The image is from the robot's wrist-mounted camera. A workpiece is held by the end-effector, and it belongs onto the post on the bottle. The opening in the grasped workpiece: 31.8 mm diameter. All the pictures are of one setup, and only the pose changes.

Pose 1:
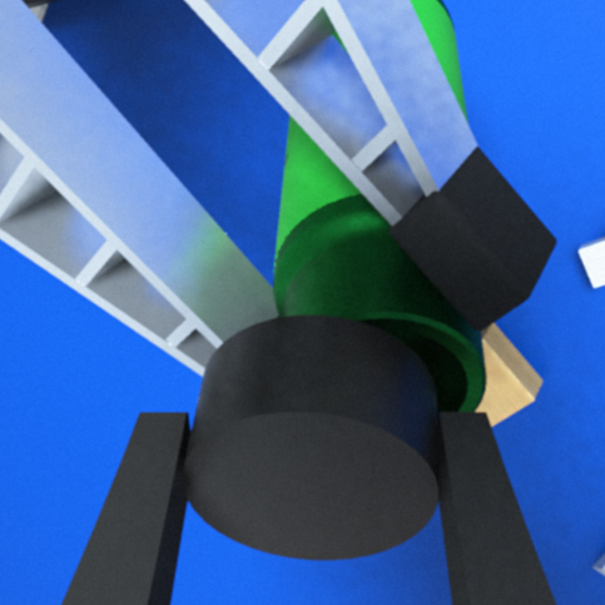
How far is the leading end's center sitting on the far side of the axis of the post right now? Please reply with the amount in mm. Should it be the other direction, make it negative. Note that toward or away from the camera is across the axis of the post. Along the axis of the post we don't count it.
-1
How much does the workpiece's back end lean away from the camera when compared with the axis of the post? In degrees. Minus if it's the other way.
0
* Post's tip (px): [382, 390]

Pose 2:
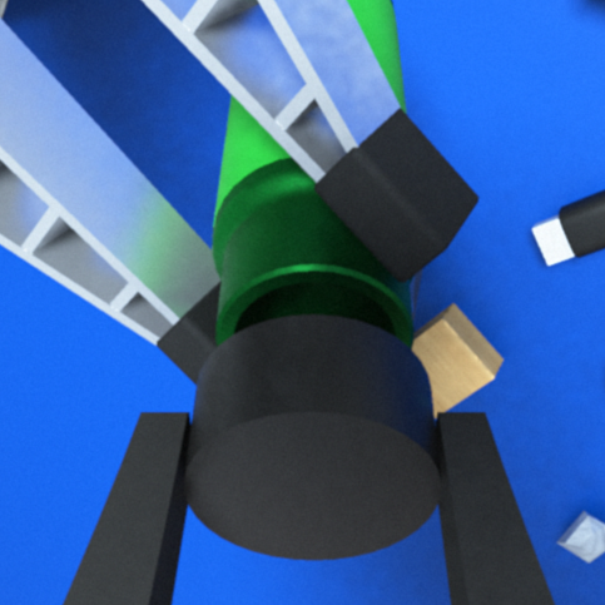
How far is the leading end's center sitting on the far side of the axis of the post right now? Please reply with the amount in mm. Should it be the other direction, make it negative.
0
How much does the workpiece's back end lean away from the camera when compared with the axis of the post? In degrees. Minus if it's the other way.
0
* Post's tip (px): [314, 343]

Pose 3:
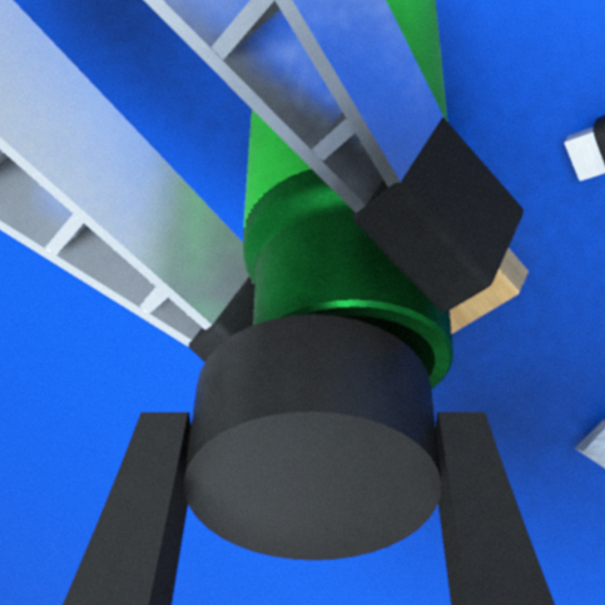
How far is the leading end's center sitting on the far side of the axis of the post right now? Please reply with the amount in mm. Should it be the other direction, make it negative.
-2
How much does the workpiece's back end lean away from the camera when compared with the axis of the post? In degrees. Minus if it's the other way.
-10
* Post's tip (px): [352, 364]
